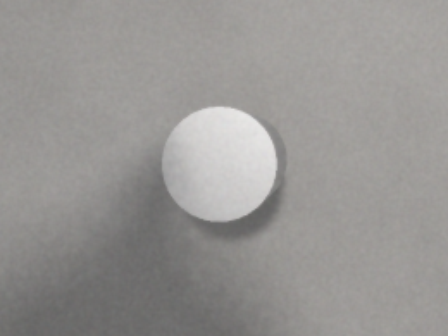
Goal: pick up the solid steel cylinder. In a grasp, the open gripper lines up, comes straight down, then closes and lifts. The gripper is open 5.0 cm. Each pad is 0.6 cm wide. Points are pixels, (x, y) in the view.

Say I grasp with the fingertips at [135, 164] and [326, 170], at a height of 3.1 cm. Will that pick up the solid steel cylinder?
Yes
